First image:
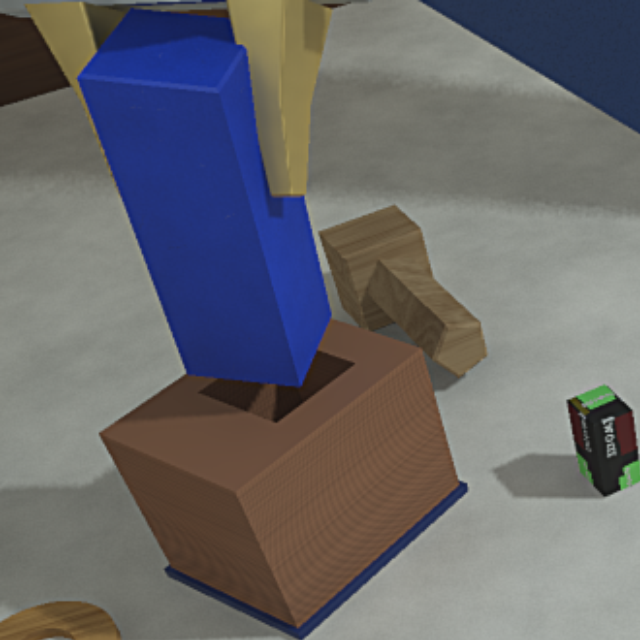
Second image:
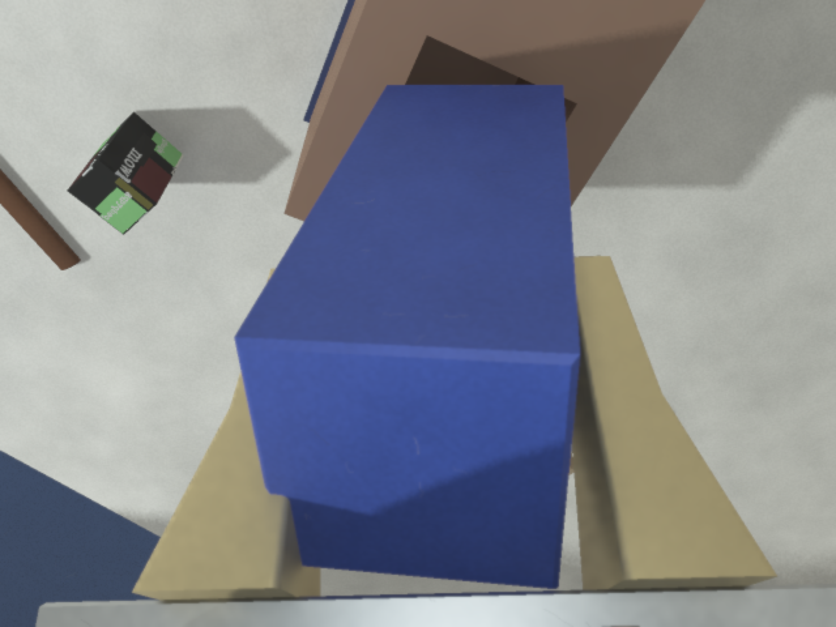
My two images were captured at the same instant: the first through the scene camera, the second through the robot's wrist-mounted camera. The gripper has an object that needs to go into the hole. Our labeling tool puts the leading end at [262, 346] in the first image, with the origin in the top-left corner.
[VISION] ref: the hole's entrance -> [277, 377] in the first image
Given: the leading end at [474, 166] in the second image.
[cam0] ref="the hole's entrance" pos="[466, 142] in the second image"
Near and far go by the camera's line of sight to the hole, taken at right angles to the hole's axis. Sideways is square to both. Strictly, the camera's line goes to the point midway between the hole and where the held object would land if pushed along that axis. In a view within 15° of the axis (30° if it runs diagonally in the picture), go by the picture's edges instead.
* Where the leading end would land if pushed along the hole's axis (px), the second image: [471, 142]
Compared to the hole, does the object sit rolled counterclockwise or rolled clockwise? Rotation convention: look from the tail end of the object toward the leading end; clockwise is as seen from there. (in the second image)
Counterclockwise
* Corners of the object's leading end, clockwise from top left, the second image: [391, 87], [558, 87], [549, 239], [400, 234]
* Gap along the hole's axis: 11.2 mm
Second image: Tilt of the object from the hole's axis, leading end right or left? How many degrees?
Right, 7°
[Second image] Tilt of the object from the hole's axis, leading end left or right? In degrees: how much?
Right, 7°
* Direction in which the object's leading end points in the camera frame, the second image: [0.14, -0.54, 0.83]
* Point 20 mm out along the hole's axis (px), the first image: [254, 320]
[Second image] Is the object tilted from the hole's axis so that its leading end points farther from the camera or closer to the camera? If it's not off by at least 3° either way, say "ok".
Farther
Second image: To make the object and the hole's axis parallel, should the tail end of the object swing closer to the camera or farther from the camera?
Farther
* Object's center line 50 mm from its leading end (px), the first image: [216, 195]
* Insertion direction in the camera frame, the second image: [0.00, -0.61, 0.79]
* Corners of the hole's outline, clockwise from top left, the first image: [197, 392], [278, 336], [356, 363], [276, 423]
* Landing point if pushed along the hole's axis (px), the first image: [274, 377]
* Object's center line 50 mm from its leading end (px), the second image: [447, 290]
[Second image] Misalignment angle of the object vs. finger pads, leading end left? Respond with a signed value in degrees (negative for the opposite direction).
-8
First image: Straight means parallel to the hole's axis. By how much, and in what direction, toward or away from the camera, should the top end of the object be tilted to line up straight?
8° away from the camera
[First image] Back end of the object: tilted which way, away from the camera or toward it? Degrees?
Toward the camera, 8°
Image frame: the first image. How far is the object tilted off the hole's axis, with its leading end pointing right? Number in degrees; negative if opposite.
-4
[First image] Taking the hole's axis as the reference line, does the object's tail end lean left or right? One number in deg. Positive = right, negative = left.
4
